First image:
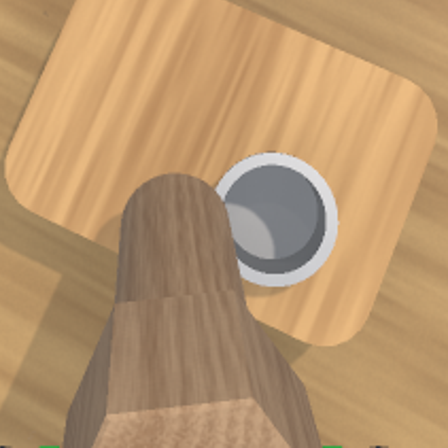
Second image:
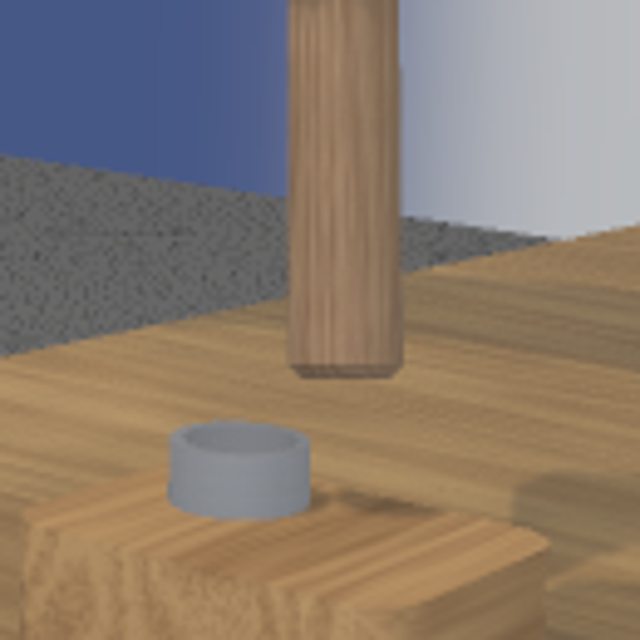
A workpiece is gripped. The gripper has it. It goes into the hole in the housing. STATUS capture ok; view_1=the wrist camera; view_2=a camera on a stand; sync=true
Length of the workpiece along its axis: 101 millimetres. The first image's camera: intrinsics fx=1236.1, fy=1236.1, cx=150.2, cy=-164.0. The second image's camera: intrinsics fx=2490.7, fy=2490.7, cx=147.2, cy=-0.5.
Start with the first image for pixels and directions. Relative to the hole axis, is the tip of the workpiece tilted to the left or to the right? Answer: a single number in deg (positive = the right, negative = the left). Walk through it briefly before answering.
Tip at (175, 224)
50 mm back along its center line: (181, 333)
If it were straight, that would be at (154, 246)
The difference has a component of 26.8 px to the right
At about 6.95 px/mm, that's 26.8 / 6.95 = 3.9 mm
Its rear end leans asin(3.9 / 50) = 4° that way, so its tip points to the left
So: -4
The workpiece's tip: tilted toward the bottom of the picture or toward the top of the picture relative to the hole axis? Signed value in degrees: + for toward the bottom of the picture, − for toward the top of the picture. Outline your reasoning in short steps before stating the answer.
Tip at (175, 224)
50 mm back along its center line: (181, 333)
If it were straight, that would be at (154, 246)
The difference has a component of 88.9 px toward the bottom of the picture
At about 7.37 px/mm, that's 88.9 / 7.37 = 12.1 mm
Its rear end leans asin(12.1 / 50) = 14° that way, so its tip points toward the top of the picture
So: -14
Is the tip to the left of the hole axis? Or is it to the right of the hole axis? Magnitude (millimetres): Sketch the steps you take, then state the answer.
Tip at (175, 224), hole at (273, 219)
Gap along the axis ≈ 12.2 mm
Pushed straight in, it lands at (178, 220)
Its miss has a component of 94.6 px to the left
Scale that way ≈ 5.2 px/mm
Offset = 94.6 / 5.2 = 18.2 mm
So: left, 18.2 mm
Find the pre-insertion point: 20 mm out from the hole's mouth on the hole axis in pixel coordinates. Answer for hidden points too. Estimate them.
(275, 225)
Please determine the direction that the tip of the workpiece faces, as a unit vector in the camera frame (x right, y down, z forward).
[0.00, 0.00, 1.00]
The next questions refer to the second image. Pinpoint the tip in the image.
(345, 377)
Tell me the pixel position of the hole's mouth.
(240, 438)
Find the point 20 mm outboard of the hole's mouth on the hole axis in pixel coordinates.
(243, 325)
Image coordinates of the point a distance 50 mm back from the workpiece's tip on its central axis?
(343, 91)
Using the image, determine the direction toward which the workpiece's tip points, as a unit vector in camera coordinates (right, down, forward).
[-0.01, 0.98, -0.18]
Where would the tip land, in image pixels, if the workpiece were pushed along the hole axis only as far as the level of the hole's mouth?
(343, 447)
